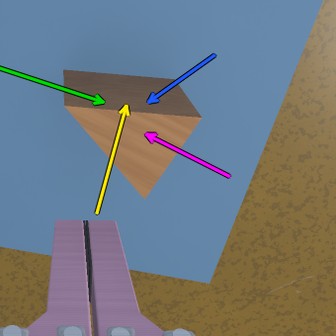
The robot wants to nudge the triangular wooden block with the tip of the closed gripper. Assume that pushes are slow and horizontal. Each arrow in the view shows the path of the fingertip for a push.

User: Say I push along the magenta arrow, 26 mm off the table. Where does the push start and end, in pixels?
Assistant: From [229, 176] to [146, 134]

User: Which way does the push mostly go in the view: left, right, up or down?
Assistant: left

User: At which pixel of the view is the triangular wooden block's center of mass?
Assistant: [129, 119]

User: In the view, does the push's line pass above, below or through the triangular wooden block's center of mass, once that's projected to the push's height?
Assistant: Through it

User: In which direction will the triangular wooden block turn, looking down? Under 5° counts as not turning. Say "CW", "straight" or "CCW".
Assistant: straight
